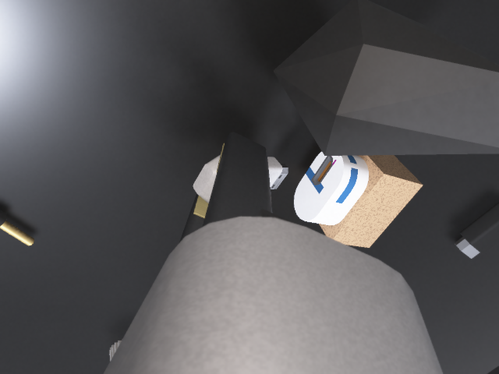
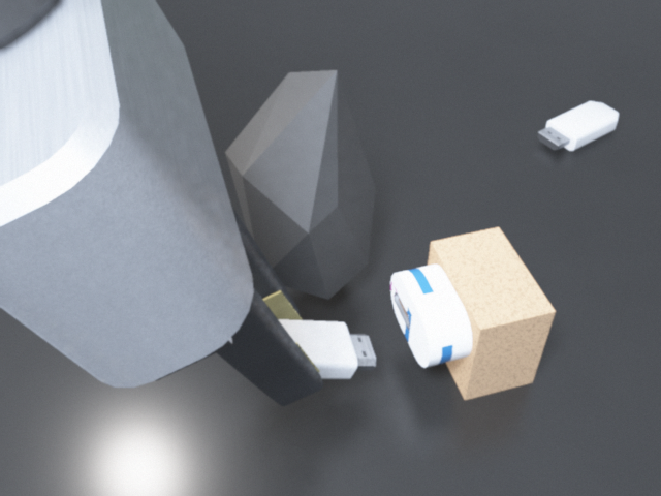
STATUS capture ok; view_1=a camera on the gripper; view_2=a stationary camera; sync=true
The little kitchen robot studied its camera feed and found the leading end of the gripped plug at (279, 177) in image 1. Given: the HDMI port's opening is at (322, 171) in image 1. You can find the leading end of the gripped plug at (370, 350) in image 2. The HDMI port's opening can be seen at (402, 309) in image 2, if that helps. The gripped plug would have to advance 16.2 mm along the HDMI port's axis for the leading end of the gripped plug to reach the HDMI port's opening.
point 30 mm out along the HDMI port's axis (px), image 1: (269, 157)
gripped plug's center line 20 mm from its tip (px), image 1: (250, 178)
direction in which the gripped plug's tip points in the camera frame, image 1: [0.67, -0.04, 0.74]
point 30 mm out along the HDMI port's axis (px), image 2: (323, 327)
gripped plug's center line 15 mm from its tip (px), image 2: (332, 349)
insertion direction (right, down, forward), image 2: [0.96, -0.20, 0.21]
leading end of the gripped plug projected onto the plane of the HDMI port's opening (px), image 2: (412, 340)
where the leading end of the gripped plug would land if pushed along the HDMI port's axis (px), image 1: (306, 184)
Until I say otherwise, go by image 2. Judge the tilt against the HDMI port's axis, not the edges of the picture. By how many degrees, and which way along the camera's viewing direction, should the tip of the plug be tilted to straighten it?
15° toward the camera
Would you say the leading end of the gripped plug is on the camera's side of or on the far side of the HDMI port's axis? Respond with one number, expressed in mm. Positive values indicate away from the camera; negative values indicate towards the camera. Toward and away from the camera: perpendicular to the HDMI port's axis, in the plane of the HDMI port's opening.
-3.4
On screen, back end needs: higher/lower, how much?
Lower, 13°
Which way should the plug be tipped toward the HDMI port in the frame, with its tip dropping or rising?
rising
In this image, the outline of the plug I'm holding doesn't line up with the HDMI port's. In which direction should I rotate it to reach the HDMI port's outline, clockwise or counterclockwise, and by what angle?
Counterclockwise, 3°.
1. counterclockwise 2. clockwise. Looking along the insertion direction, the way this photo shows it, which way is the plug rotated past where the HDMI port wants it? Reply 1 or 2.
2
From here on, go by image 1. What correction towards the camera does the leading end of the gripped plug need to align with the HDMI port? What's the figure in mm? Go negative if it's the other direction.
9.5
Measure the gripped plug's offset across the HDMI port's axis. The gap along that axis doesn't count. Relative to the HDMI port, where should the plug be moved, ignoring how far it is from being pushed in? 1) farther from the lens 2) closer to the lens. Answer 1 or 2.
2
